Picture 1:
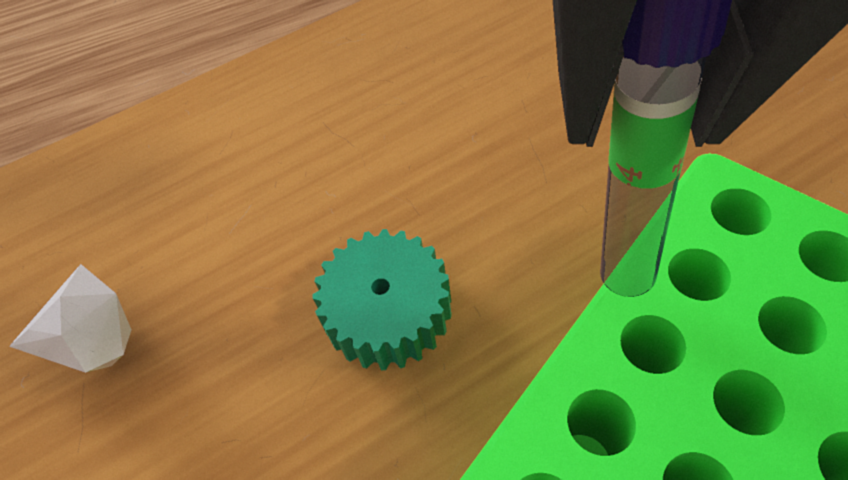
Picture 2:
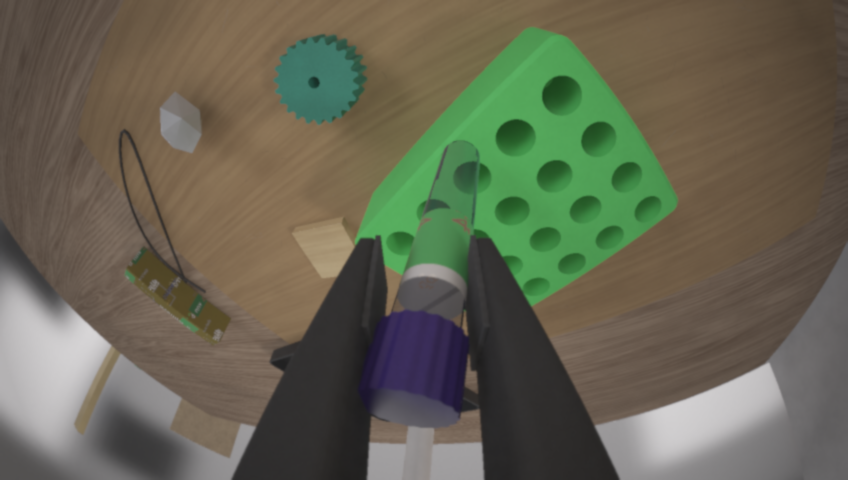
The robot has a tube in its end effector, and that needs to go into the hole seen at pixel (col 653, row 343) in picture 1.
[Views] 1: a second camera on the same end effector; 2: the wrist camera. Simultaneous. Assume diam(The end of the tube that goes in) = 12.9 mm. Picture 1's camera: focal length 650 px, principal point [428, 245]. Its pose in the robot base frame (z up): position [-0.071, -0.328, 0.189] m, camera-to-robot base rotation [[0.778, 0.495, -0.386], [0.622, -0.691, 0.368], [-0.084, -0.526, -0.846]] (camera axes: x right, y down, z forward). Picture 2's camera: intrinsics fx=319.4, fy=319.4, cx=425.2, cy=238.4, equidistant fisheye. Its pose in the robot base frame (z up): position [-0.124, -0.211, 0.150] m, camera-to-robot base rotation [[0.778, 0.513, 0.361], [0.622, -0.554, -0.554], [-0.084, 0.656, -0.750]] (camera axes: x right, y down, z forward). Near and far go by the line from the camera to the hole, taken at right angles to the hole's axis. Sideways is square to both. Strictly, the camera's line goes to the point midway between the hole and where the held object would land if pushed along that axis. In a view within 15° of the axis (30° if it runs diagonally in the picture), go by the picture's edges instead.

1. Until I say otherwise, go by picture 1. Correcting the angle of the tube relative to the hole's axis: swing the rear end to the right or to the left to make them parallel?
Right
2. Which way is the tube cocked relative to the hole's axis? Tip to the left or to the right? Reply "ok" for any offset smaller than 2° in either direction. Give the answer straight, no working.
Right
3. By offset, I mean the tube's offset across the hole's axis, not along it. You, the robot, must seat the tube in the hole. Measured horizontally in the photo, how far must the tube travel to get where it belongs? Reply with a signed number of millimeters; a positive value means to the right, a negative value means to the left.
+11 mm
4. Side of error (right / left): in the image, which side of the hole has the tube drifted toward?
Left
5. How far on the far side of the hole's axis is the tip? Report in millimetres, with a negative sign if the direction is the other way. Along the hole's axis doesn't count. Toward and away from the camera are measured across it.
9
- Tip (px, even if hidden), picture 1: [628, 274]
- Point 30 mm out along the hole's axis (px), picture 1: [684, 283]
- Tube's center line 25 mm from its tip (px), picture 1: [637, 213]
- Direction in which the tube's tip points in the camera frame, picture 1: [0.18, 0.54, 0.82]
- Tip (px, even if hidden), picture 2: [461, 156]
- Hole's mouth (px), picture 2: [472, 178]
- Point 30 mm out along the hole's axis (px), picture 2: [475, 226]
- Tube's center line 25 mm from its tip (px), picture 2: [453, 194]
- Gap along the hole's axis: 9 mm
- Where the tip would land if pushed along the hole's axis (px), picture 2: [461, 145]
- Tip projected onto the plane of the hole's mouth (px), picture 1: [621, 293]
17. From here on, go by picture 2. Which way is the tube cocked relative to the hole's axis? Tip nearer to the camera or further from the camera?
Further
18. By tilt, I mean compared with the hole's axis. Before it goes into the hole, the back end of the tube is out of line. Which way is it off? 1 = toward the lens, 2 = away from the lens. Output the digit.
1
